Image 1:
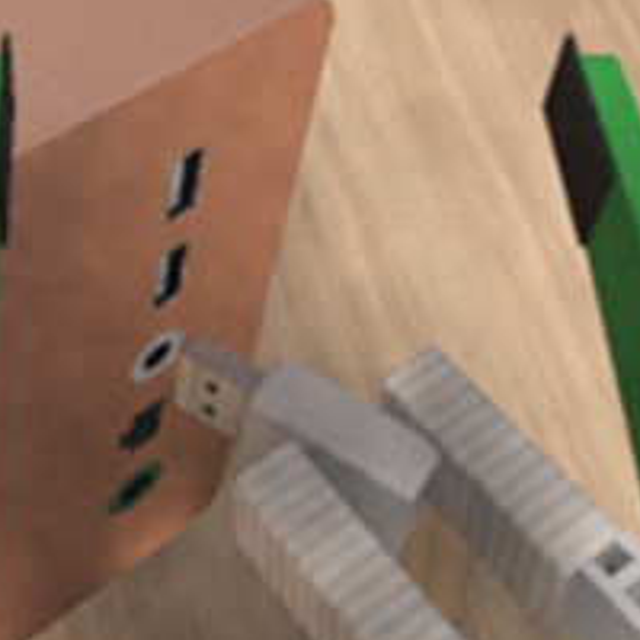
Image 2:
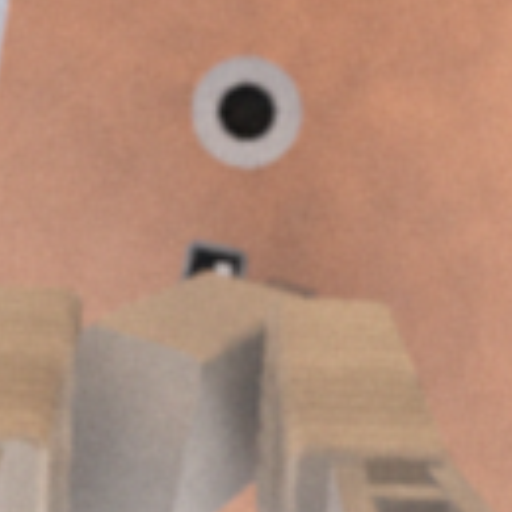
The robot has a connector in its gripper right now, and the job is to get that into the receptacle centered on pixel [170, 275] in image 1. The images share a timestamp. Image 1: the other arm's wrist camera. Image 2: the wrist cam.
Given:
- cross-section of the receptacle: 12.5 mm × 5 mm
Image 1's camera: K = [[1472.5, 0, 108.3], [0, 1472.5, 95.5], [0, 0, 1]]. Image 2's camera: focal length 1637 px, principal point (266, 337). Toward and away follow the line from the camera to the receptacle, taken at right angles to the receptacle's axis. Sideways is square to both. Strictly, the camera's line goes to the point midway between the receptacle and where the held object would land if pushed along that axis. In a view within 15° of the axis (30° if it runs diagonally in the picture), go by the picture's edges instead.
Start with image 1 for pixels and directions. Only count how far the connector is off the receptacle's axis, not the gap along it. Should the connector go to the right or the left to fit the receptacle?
It should go to the right.
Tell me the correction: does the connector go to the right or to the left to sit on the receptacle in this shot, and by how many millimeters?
To the right, 8 millimeters
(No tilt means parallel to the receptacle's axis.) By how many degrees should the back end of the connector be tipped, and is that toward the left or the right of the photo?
15°, toward the left.
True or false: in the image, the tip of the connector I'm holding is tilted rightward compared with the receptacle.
False
